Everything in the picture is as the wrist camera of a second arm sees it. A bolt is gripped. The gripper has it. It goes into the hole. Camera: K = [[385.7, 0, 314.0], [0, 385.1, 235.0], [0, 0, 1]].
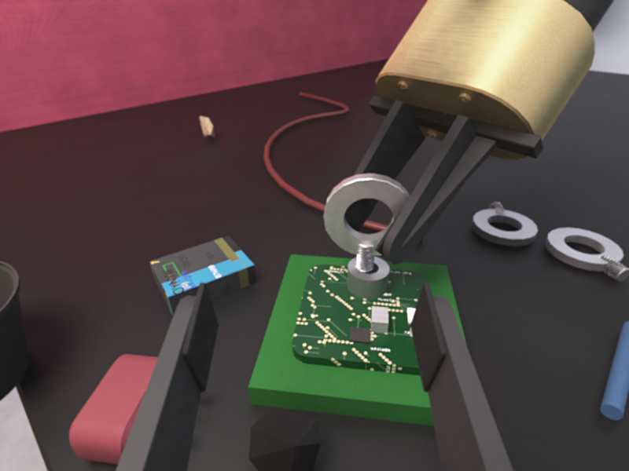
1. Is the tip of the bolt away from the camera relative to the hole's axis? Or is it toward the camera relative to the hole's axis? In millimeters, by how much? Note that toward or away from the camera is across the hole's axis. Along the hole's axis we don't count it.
away, 0.2 mm
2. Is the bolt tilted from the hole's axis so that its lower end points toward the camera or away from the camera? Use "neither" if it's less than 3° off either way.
neither
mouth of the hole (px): (368,267)
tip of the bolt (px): (364,266)
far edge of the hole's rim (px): (369,261)
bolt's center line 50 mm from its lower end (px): (371,181)
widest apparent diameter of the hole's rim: 20 px
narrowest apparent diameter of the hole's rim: 12 px
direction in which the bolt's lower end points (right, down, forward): [0.00, 0.84, 0.55]
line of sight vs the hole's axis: 53°
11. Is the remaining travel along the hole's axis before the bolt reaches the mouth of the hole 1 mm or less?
yes
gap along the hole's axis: 0.2 mm
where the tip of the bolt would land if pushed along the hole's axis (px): (364,266)
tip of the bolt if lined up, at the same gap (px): (368,267)
